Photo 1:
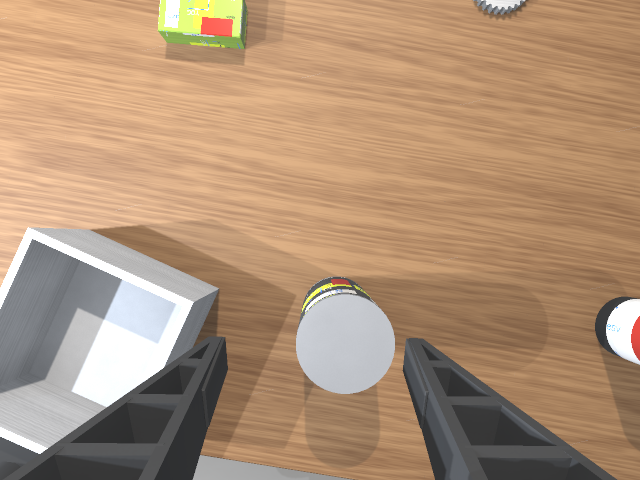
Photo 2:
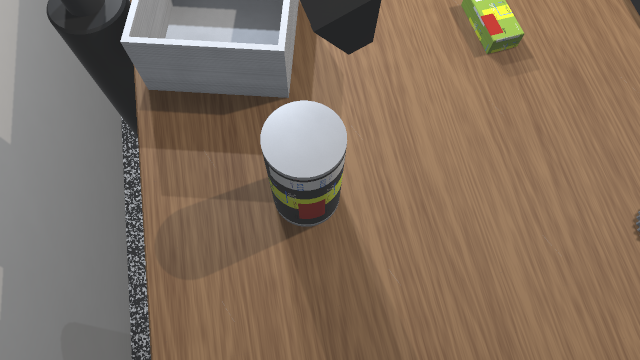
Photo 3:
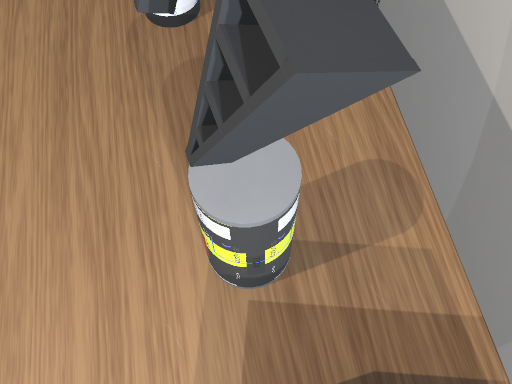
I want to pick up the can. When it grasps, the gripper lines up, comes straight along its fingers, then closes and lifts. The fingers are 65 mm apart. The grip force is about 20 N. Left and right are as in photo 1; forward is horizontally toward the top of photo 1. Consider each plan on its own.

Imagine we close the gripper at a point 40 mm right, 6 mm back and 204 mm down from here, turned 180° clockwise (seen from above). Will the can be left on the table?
Yes

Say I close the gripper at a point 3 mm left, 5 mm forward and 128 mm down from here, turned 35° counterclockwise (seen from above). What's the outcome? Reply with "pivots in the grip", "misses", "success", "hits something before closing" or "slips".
slips

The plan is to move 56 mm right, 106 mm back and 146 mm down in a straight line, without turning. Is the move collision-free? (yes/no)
yes

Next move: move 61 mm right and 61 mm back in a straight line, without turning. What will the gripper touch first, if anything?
Nothing

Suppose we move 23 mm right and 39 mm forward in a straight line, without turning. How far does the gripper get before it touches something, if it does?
All the way
